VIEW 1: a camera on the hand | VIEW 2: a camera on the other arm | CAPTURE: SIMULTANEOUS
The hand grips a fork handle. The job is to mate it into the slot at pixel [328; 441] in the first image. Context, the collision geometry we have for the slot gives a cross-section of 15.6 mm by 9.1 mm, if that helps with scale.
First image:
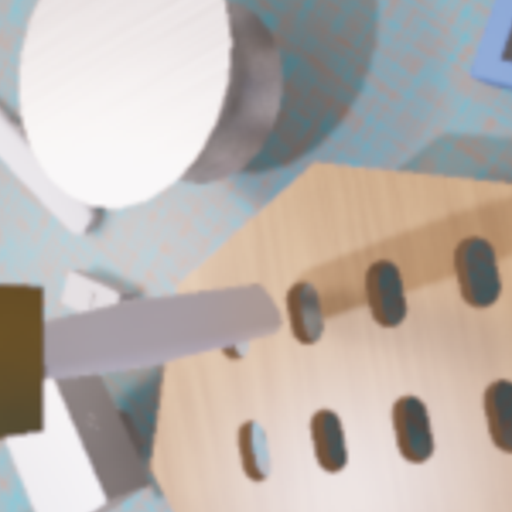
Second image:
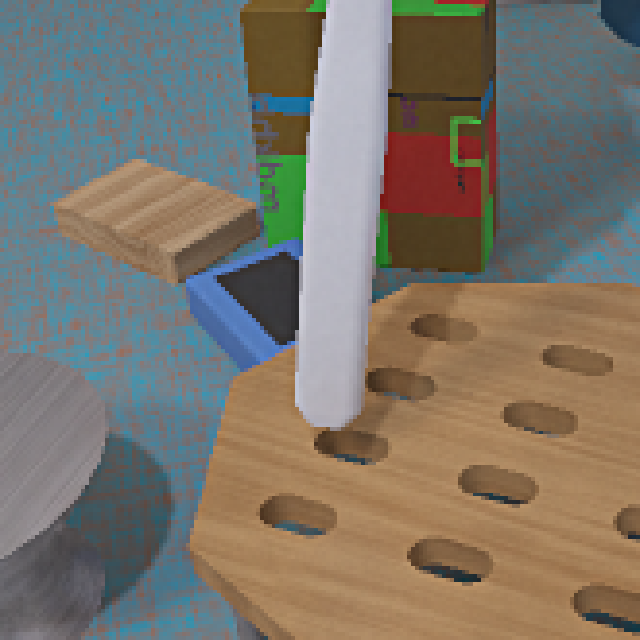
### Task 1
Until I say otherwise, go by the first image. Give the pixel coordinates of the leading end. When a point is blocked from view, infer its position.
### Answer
(269, 308)
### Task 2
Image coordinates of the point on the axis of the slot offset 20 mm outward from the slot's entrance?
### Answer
(284, 452)
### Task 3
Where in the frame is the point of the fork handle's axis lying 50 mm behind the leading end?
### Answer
(164, 328)
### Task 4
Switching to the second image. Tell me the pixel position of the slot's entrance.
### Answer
(498, 484)
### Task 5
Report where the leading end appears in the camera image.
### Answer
(327, 421)
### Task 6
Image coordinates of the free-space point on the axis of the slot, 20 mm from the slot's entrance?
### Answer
(497, 399)
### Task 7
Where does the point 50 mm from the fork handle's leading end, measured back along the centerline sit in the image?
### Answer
(344, 177)
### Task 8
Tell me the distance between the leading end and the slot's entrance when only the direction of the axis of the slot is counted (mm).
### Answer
8.4 mm
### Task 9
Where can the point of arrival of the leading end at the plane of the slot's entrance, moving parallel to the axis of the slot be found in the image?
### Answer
(331, 455)
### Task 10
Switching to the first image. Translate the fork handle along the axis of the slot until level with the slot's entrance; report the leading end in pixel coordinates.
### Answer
(288, 307)
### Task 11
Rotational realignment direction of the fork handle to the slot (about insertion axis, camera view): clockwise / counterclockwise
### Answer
clockwise
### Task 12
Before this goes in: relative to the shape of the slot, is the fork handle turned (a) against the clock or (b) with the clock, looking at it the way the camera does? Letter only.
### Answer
a
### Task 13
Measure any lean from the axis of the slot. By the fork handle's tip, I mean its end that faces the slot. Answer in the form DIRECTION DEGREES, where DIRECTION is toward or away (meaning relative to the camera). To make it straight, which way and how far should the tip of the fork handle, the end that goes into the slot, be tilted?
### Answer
toward 8
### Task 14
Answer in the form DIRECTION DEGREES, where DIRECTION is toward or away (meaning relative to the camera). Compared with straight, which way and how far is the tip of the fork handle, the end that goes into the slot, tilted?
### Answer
away 8
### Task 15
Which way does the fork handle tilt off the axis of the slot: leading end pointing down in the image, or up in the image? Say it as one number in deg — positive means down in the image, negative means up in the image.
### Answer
-5
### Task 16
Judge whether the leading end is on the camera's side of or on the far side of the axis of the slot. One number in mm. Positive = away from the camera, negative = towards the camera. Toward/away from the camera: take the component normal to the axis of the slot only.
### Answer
+5.5
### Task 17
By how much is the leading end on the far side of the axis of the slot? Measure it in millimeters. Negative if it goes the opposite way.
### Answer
+5.5
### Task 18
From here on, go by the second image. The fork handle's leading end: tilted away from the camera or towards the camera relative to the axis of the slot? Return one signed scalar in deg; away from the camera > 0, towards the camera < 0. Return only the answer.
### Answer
-4
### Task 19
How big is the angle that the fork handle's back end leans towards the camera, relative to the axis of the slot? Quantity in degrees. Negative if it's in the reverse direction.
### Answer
-4
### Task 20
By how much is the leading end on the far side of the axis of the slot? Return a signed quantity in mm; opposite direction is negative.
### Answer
+12.1
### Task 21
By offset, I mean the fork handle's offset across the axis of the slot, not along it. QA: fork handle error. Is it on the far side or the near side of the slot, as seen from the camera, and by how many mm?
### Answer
Far side, 12.1 mm
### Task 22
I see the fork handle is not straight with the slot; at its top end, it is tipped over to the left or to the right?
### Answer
It is tipped to the right.
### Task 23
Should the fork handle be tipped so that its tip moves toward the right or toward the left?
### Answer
Its tip should move toward the right.
